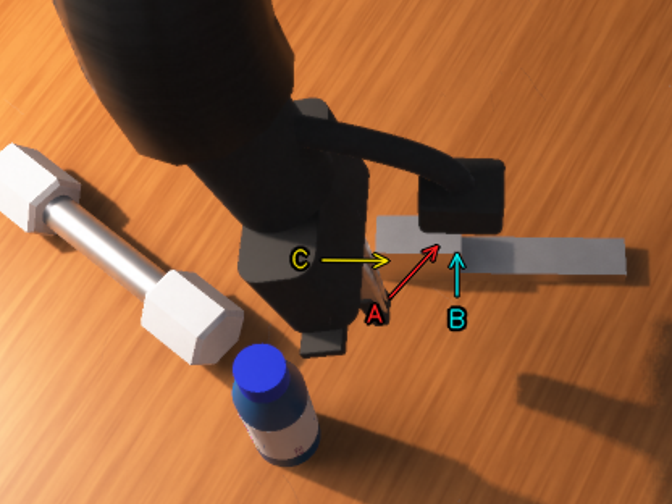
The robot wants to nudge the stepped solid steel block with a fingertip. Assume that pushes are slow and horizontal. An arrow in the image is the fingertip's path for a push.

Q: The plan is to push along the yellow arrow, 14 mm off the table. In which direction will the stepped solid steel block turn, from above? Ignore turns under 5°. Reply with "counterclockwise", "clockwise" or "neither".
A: neither
